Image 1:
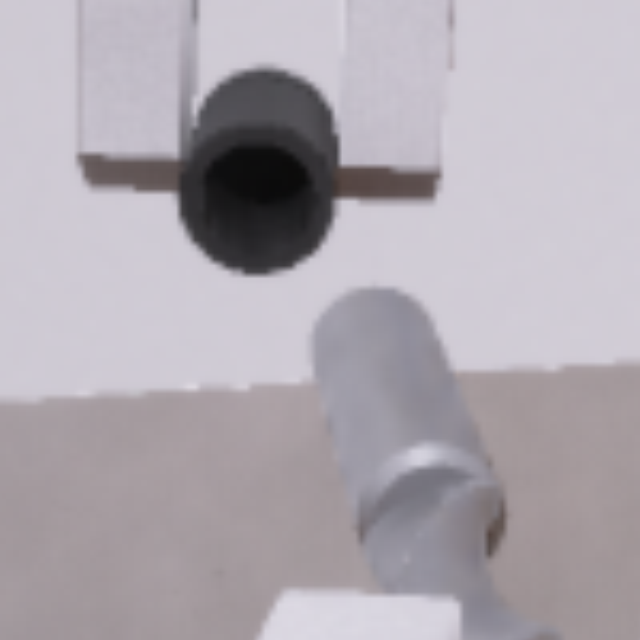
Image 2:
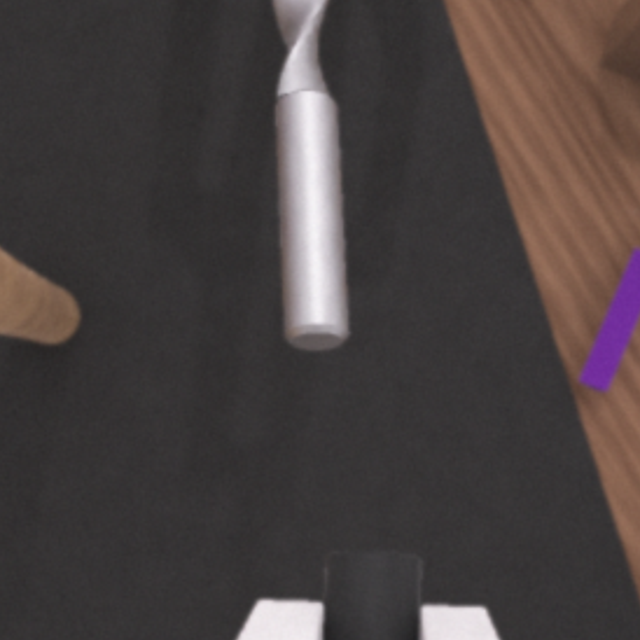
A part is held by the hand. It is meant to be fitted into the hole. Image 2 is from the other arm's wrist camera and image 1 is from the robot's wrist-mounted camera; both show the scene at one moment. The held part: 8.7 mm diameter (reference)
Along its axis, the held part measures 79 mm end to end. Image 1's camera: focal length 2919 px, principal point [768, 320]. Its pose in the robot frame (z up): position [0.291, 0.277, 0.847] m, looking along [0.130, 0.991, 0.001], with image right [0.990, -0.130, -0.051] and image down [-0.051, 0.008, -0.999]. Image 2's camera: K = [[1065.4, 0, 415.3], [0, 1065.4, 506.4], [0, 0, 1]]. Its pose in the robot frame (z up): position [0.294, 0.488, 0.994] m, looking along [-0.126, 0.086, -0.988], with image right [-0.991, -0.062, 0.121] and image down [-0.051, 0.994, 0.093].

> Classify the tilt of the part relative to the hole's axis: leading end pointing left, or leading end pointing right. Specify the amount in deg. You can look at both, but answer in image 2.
5.0° right
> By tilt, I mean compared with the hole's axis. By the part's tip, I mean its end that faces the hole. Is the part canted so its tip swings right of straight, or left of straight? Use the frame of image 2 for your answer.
Right
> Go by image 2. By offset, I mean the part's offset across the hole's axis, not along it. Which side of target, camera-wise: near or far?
Far.
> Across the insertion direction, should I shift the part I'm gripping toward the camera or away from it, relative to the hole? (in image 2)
I should shift it toward the camera.
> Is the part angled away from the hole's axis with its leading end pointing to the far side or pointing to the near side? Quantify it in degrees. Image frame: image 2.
2.1° to the near side
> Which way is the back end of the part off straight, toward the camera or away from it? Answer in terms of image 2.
Away from the camera, by 2.1°.
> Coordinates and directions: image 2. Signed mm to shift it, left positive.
-9 mm
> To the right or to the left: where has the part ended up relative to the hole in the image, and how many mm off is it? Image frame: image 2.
To the left, 9 mm
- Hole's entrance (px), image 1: [257, 199]
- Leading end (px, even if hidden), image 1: [372, 344]
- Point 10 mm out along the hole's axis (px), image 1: [253, 226]
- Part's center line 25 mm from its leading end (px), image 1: [413, 462]
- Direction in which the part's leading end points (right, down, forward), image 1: [-0.22, -0.28, 0.93]
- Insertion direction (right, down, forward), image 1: [-0.14, -0.24, 0.96]
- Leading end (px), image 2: [316, 341]
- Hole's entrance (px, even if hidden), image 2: [373, 555]
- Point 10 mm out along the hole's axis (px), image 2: [376, 478]
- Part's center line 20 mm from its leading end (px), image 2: [310, 204]
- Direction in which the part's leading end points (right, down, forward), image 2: [0.06, 0.98, -0.19]
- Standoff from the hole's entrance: 29 mm
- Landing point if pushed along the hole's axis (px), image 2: [306, 556]
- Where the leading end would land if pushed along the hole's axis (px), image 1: [369, 249]
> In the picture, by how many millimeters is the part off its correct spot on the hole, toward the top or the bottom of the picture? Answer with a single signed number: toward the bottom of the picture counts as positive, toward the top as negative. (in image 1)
+4 mm
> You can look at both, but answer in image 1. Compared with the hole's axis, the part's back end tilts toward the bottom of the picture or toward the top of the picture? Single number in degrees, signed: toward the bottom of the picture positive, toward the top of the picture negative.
2.3
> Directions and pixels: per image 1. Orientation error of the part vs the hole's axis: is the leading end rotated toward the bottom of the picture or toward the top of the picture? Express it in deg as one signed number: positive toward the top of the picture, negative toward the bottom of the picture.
2.3
